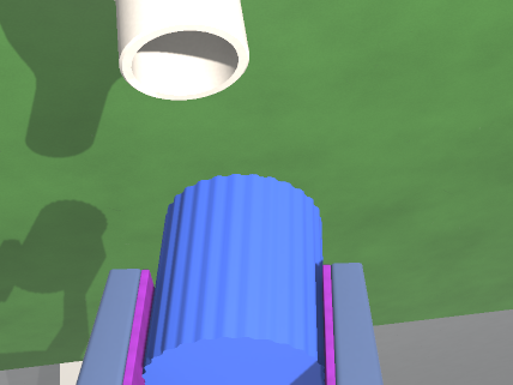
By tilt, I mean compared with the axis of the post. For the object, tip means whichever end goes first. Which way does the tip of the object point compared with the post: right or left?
Right
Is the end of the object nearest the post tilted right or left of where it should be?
right
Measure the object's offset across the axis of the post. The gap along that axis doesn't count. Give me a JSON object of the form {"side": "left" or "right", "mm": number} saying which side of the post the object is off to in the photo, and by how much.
{"side": "right", "mm": 6.7}
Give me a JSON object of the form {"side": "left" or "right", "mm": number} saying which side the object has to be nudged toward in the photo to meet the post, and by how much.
{"side": "left", "mm": 6.7}
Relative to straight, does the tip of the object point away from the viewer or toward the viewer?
away
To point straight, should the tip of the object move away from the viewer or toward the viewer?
toward
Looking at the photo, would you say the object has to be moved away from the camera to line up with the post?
No
